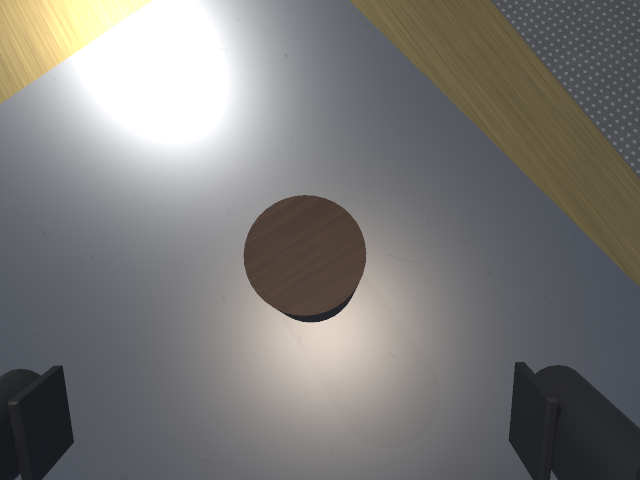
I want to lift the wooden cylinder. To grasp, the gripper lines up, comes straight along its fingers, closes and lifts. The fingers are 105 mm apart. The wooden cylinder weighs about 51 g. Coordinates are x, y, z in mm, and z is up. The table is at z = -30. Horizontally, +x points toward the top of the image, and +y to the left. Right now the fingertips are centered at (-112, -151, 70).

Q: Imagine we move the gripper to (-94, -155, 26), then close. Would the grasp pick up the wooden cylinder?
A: No.
